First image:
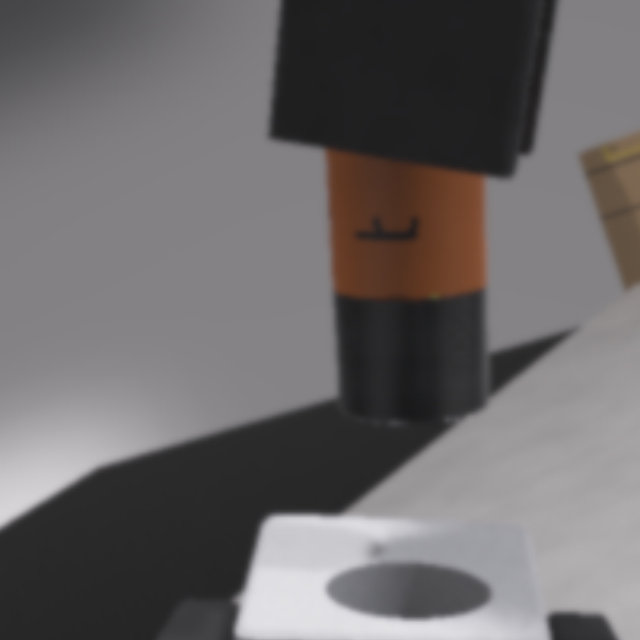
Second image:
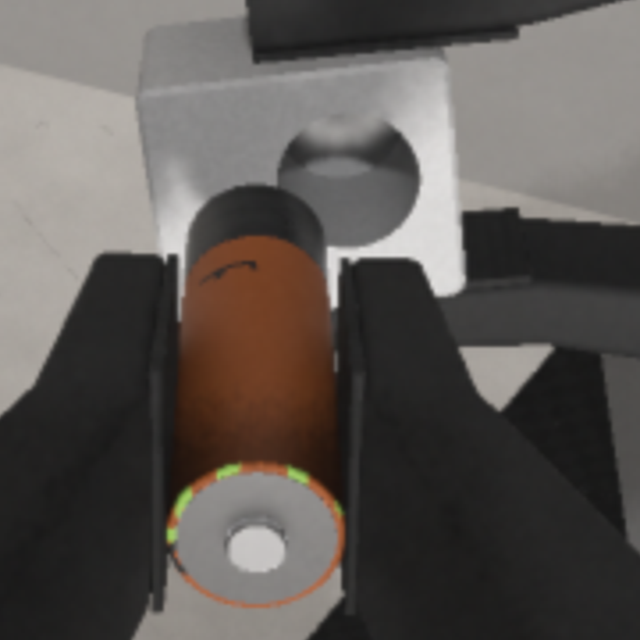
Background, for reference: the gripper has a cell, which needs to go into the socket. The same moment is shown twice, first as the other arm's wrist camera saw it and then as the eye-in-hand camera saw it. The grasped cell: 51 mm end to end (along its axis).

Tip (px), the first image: (414, 407)
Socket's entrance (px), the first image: (408, 590)
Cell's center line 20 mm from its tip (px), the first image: (406, 189)
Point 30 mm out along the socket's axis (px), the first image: (419, 263)
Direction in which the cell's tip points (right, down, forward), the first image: [0.03, 0.91, 0.41]
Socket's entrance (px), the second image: (348, 181)
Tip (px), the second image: (256, 246)
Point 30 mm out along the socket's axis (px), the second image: (365, 299)
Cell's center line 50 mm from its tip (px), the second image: (256, 539)
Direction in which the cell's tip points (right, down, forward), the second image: [-0.04, -0.53, 0.85]
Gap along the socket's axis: 15 mm
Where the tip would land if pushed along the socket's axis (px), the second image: (254, 191)
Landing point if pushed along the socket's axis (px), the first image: (409, 554)
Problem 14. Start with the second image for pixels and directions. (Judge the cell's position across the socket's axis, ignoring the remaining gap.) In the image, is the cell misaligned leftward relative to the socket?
Yes
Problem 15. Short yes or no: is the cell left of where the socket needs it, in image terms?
Yes
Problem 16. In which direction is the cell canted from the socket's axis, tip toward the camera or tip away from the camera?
Toward
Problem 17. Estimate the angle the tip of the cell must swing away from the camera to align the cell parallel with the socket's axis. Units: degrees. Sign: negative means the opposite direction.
+4
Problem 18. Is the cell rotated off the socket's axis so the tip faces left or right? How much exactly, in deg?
Right, 1°
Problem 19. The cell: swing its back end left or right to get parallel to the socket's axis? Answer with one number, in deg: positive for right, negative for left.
+1
